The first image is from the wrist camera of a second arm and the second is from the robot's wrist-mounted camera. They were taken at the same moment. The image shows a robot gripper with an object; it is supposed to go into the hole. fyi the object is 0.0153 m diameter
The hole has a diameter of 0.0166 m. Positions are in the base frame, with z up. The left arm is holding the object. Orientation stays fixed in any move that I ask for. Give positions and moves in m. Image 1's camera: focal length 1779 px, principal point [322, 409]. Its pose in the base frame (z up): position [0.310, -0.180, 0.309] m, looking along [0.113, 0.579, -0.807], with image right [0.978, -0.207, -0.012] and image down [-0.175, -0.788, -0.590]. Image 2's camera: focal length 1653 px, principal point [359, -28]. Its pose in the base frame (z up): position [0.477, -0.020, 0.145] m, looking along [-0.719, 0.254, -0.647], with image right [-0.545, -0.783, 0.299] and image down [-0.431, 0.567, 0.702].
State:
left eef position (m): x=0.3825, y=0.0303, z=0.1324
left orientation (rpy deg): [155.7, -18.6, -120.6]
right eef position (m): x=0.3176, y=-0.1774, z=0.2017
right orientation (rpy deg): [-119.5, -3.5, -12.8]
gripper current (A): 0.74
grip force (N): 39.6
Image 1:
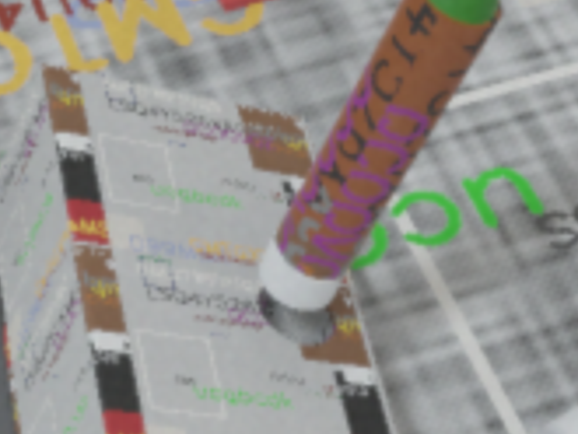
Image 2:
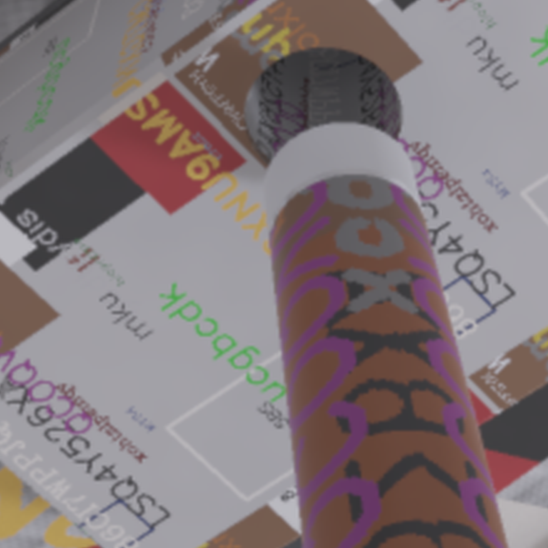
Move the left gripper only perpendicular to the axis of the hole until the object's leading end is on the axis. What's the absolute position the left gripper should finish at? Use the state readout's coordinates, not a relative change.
x=0.3857, y=0.0293, z=0.1308
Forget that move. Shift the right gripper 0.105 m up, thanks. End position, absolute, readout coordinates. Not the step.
x=0.3176, y=-0.1774, z=0.3067
